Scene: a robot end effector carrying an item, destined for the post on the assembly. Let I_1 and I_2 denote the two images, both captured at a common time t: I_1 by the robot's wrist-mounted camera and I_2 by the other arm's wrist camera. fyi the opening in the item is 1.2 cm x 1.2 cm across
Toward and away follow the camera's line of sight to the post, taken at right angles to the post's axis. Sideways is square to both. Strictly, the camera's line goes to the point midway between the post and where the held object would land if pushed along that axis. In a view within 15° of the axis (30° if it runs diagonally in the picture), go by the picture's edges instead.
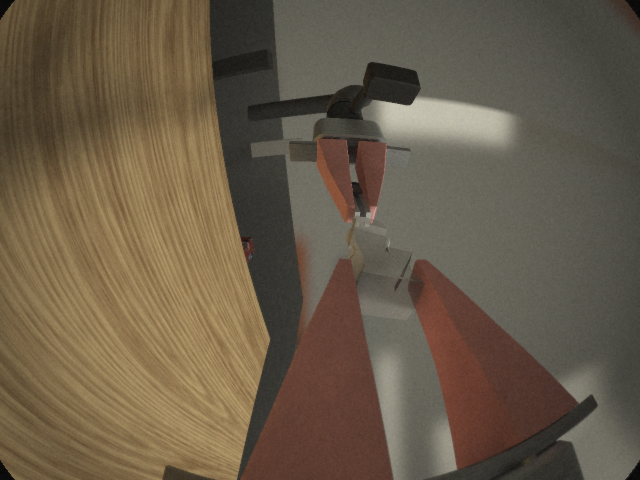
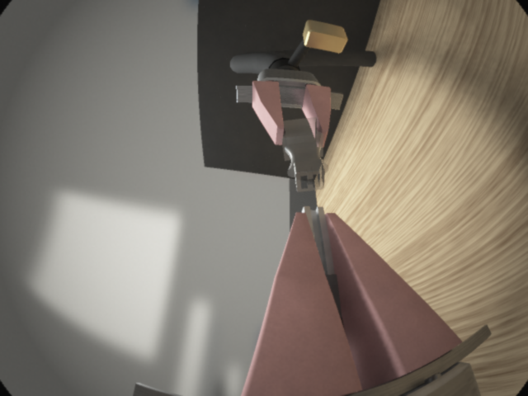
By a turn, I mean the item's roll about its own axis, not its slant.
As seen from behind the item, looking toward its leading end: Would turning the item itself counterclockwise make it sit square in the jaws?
yes

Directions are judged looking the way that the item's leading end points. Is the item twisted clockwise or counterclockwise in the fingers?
clockwise

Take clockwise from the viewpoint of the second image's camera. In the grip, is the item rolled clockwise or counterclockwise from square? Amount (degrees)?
counterclockwise, 13°
